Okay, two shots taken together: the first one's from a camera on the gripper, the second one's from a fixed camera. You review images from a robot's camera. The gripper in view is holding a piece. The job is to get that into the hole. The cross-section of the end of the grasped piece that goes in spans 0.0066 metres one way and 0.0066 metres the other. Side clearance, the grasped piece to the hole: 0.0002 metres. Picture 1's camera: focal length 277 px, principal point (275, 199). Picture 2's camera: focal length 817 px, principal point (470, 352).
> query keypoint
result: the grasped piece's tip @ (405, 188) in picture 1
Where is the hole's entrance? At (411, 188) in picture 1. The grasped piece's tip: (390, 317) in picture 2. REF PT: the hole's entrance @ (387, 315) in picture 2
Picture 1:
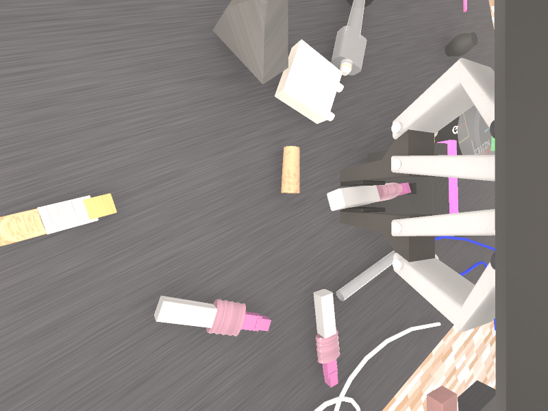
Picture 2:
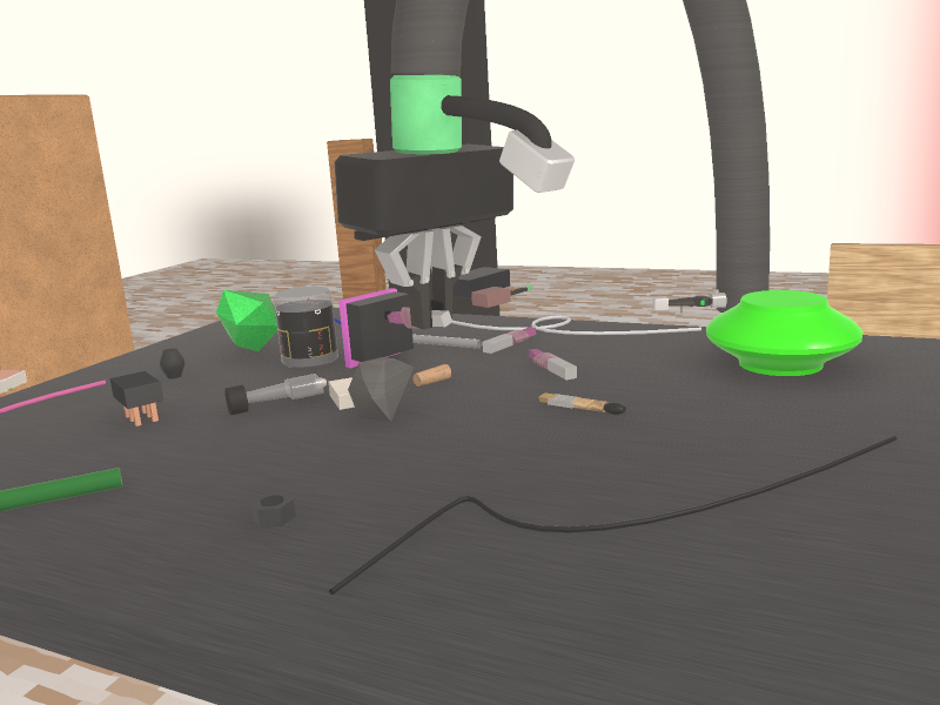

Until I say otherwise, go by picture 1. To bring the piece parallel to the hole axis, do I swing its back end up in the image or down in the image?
Up
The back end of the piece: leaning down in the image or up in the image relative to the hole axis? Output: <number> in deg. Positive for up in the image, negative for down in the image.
-3
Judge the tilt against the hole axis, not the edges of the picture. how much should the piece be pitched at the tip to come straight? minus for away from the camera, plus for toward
+6°
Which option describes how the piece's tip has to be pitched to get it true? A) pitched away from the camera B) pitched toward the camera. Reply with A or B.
B
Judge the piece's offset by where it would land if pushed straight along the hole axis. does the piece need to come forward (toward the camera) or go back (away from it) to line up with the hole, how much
forward, 1.4 mm
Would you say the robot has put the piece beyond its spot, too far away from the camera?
Yes
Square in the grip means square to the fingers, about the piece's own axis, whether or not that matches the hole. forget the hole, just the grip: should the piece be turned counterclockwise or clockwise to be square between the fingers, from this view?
clockwise
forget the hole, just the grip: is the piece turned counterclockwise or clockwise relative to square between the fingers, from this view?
counterclockwise
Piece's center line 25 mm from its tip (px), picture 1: (382, 192)
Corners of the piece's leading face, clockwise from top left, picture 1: (399, 185), (408, 182), (411, 192), (402, 195)
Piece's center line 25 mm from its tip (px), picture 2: (411, 317)
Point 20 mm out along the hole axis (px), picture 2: (403, 318)
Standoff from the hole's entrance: 0.0041 m
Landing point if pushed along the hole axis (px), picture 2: (387, 316)
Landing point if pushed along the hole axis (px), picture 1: (409, 188)
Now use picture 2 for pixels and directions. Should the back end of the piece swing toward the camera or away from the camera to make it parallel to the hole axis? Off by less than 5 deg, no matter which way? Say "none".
none
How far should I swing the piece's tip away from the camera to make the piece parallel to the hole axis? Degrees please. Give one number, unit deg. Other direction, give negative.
1
